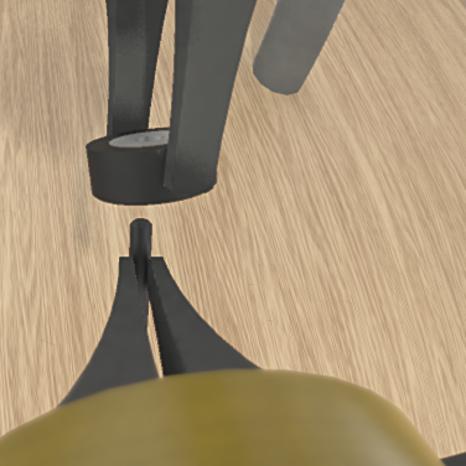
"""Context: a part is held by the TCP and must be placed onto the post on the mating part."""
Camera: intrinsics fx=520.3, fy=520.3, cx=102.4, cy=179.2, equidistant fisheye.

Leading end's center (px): (154, 186)
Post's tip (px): (141, 220)
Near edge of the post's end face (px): (141, 223)
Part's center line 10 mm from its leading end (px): (151, 154)
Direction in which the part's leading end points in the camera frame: [0.12, 0.96, 0.24]
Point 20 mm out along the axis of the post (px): (143, 159)
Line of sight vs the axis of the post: 71°
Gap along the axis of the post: 13.4 mm
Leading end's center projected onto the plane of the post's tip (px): (153, 229)
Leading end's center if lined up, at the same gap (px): (142, 179)
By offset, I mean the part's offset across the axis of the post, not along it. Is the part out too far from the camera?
No
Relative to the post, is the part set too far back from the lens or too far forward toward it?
Too far forward toward the lens, 7.6 mm.
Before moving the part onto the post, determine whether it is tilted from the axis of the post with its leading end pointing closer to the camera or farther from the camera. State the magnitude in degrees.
0°
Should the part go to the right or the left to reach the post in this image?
The left
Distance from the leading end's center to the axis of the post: 8.5 mm
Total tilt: 8°
